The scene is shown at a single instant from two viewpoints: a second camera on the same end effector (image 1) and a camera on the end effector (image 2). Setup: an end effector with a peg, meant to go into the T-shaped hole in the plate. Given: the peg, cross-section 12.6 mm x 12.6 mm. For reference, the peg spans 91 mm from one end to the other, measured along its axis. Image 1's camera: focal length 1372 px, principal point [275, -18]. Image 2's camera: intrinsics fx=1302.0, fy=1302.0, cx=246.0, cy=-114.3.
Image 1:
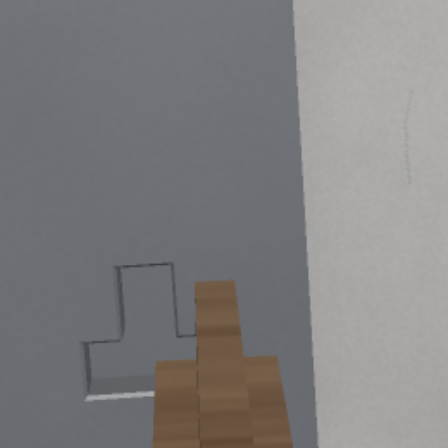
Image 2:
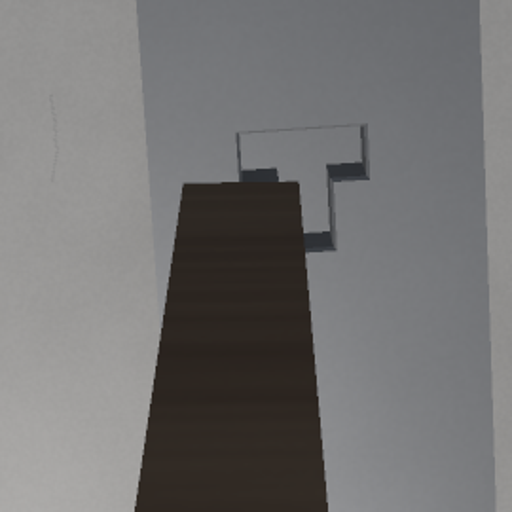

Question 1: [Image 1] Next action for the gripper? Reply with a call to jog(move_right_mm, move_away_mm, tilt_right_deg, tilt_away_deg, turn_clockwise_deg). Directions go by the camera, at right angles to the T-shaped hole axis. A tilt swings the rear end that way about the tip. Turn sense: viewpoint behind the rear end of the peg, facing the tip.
jog(-7.3, 2.9, -2, 0, -2)
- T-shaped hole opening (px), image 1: [148, 330]
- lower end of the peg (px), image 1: [215, 337]
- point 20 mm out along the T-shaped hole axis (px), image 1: [135, 413]
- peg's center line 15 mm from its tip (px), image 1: [220, 401]
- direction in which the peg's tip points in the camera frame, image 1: [-0.07, -0.14, 0.99]
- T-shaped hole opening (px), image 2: [305, 190]
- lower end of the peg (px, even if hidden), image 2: [242, 235]
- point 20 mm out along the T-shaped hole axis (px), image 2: [320, 265]
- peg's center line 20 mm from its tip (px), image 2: [239, 322]
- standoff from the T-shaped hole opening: 0.007 m
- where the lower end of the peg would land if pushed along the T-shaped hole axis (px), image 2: [240, 209]
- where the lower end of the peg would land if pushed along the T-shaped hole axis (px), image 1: [216, 310]
